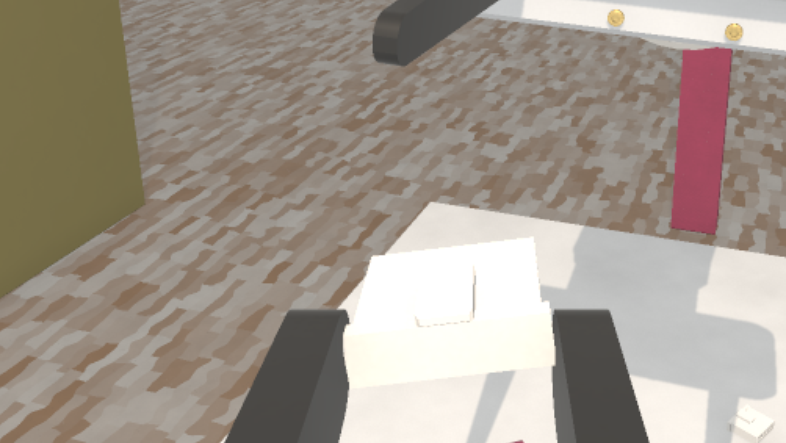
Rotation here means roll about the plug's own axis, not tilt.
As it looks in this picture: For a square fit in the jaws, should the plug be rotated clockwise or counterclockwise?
Clockwise

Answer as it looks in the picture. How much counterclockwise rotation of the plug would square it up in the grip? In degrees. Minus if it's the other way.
-7
